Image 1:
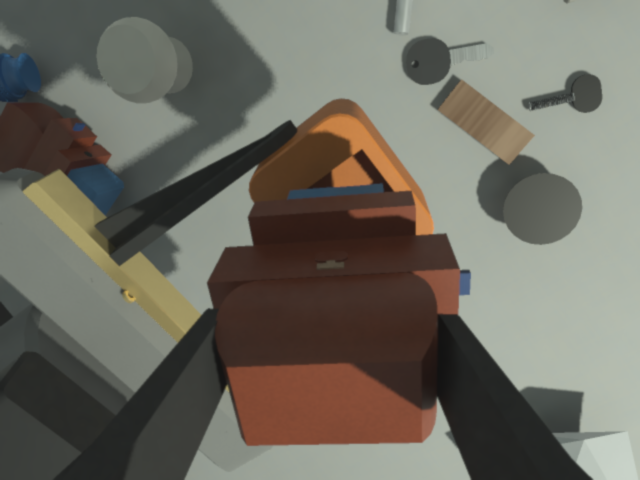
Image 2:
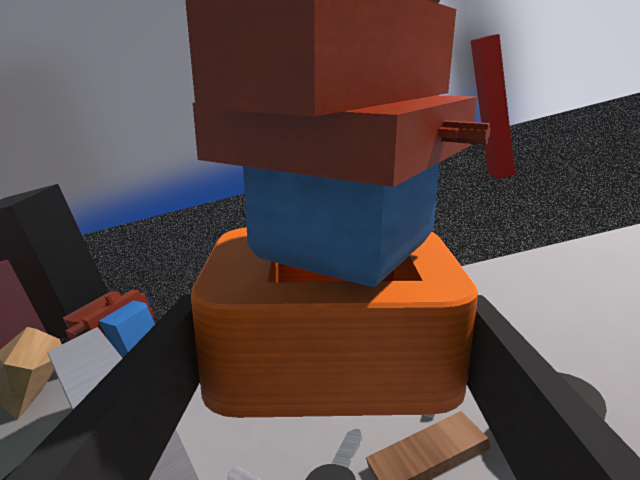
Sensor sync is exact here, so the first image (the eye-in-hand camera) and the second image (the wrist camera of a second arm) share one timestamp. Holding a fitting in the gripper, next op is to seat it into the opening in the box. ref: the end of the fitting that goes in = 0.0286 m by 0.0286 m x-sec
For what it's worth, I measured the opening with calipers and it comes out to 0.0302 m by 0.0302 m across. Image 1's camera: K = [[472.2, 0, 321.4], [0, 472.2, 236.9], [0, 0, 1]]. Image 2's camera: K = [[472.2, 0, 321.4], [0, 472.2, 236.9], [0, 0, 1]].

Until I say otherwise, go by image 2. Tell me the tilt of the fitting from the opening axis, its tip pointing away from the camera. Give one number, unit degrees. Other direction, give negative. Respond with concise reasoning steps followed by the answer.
If it were straight, the fitting would be seen about 69° from end-on
It's seen about 68° from end-on
Its back end leans 69 - 68 = 1° closer to the camera, so its tip points farther from the camera
=> 1

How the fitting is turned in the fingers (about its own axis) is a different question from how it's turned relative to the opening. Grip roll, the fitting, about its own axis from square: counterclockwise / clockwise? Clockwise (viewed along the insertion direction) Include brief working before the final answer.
Across its tip, its midline runs from [294, 239] to [401, 262]
Square in the fingers, that would run from [298, 237] to [398, 265]
So it's rolled about 6° counterclockwise
=> Counterclockwise

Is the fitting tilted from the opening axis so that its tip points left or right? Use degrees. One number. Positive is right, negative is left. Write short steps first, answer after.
Tip at [344, 250]
30 mm back along its center line: [347, 103]
If it were straight, that would be at [347, 102]
The difference has a component of 0.5 px right
At about 5.28 px/mm, that's 0.5 / 5.28 = 0.1 mm
Its back end leans asin(0.1 / 30) = 0° that way
=> 0

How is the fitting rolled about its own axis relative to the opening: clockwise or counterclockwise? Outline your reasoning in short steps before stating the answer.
Across its tip, its midline runs from [294, 239] to [401, 262]
Matched to the opening, that would run from [283, 250] to [404, 249]
So it's rolled about 32° clockwise
=> Clockwise

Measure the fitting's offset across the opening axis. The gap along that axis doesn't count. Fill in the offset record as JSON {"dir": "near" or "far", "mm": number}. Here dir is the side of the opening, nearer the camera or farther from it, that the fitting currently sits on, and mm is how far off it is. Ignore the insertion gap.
{"dir": "near", "mm": 5.1}

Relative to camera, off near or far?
Near
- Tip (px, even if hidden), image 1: [340, 224]
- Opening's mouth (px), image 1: [351, 211]
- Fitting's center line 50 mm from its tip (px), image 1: [333, 318]
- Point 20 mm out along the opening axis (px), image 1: [351, 239]
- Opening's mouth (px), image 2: [340, 252]
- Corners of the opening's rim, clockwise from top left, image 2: [277, 231], [396, 230], [423, 280], [267, 282]
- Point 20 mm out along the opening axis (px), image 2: [341, 163]
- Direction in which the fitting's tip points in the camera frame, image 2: [0.00, 0.94, 0.35]
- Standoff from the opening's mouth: 2.6 mm
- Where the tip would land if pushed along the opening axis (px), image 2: [344, 261]
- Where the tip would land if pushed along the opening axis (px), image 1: [340, 220]
